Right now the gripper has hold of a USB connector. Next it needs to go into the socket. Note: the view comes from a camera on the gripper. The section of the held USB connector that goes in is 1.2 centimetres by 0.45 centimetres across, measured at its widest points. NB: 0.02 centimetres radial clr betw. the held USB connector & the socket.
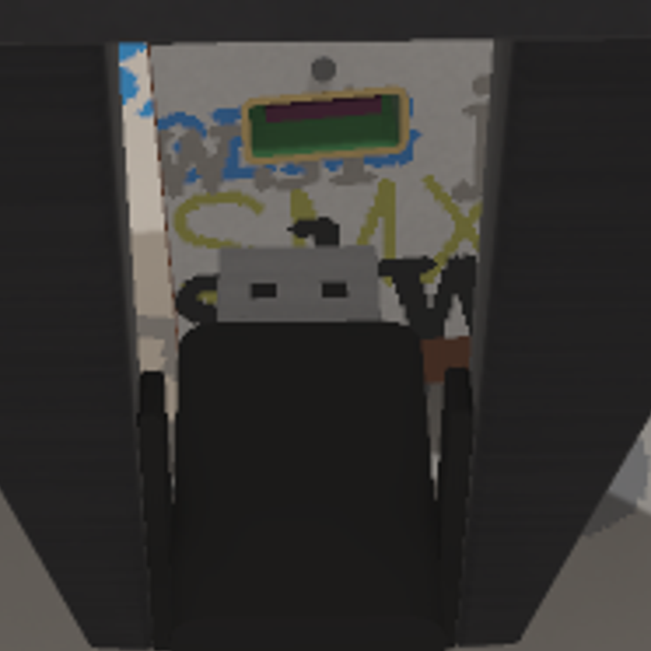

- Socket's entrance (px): [325, 125]
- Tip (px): [297, 269]
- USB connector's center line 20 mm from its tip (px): [301, 441]
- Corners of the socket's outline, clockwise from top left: [248, 105], [400, 92], [400, 145], [251, 158]
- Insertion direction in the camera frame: [-0.08, -0.76, 0.64]
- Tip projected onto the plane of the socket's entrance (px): [278, 132]
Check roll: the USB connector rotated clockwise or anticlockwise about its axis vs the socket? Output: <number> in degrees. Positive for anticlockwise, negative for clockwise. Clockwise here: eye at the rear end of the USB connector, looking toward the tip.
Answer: -2
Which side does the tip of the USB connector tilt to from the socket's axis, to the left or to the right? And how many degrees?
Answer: 4° right
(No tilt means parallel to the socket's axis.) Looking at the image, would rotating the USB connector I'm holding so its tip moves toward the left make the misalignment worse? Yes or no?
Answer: No
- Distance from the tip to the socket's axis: 3.9 mm
